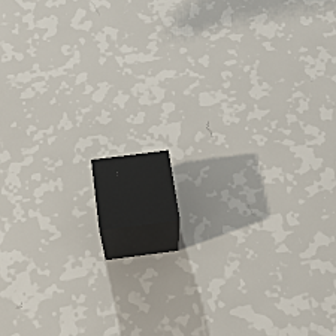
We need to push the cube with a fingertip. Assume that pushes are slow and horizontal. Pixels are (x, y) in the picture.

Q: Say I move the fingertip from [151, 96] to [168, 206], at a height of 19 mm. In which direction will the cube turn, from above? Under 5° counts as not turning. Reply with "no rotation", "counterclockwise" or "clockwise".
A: clockwise
